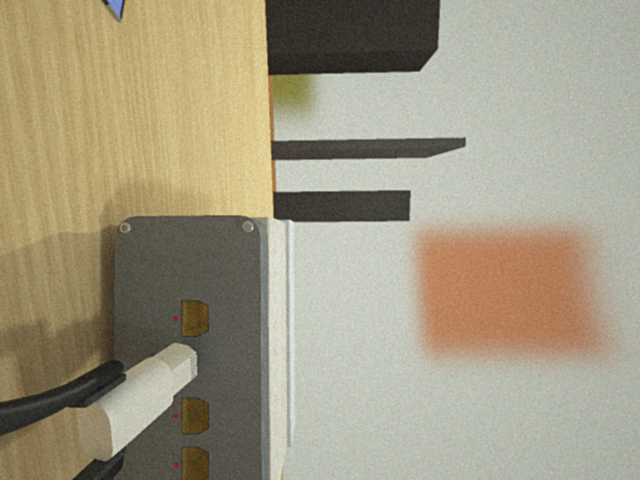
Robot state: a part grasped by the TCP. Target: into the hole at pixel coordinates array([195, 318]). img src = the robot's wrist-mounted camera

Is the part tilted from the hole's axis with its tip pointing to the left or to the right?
Right
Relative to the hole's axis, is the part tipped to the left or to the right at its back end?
Left
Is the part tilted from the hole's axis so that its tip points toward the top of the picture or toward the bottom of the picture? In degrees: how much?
9° up
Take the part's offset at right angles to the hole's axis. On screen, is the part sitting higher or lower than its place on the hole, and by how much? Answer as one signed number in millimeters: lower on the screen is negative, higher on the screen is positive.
-17 mm
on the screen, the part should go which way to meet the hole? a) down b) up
b
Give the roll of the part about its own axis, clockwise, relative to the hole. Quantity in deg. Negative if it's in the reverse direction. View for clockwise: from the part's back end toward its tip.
4
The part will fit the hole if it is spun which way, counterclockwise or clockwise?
counterclockwise
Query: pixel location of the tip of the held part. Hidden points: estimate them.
[186, 360]
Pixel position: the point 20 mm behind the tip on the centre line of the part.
[147, 390]
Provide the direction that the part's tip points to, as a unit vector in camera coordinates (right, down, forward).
[0.28, -0.14, 0.95]
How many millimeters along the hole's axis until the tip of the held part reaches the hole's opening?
4 mm
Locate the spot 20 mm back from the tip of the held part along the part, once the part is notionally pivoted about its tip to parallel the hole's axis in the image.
[160, 383]
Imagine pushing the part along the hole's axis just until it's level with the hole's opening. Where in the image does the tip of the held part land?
[190, 357]
